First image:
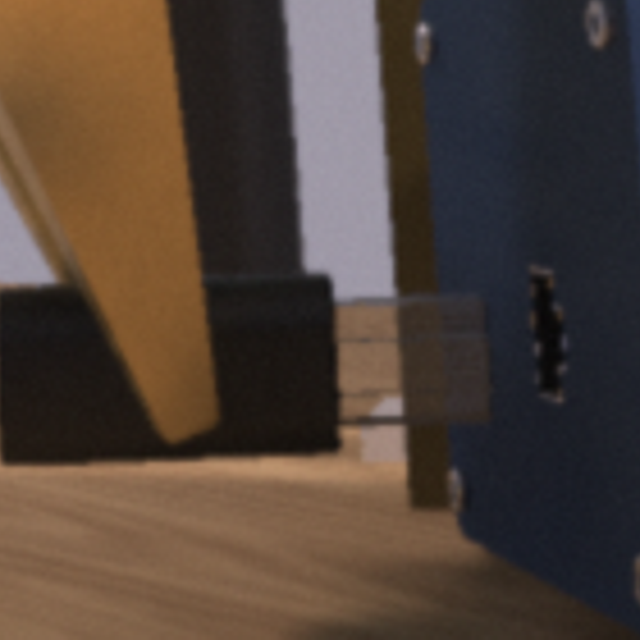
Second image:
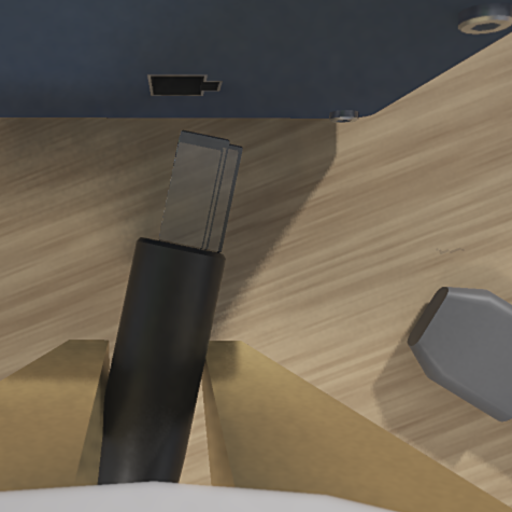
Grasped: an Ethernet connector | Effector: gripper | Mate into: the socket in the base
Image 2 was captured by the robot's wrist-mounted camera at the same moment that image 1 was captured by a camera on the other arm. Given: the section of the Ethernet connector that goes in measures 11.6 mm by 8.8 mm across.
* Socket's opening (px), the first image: (545, 333)
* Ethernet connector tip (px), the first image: (486, 356)
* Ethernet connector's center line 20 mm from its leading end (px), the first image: (286, 364)
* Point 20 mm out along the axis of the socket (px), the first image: (354, 347)
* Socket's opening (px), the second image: (177, 85)
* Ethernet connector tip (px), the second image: (202, 140)
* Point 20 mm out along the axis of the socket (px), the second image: (176, 230)
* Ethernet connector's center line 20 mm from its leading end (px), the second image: (174, 280)
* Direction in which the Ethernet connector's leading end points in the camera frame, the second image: [0.20, -0.98, 0.01]
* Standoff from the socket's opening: 0.0074 m
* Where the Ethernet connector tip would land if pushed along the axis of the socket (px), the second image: (203, 88)
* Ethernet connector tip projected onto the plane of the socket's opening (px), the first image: (557, 351)
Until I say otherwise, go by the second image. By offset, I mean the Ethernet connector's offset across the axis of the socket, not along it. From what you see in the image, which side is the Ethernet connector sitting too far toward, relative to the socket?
The right
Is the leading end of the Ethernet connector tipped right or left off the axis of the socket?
Right
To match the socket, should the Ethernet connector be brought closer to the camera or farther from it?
Closer
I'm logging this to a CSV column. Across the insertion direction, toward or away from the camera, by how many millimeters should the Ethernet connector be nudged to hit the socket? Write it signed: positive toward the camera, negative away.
1.5
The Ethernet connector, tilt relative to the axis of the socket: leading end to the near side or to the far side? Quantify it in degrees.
Far side, 1 deg
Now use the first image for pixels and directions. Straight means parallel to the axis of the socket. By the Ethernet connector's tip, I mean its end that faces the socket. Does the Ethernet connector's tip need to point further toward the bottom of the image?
No
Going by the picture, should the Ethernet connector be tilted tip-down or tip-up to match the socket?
tip-up
